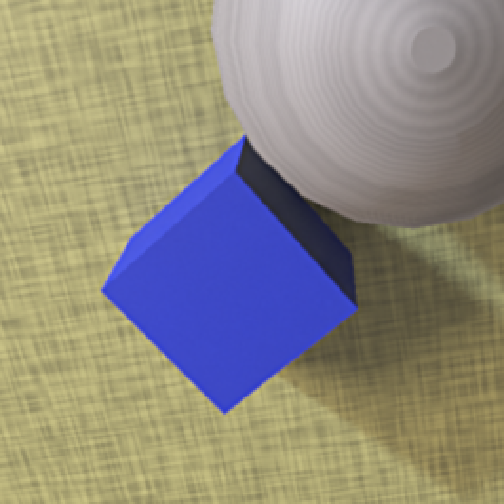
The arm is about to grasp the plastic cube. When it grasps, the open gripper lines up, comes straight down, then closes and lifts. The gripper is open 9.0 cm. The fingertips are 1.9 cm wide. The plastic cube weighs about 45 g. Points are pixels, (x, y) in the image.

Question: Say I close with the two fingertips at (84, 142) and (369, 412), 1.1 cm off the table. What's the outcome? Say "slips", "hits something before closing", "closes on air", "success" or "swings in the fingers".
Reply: success
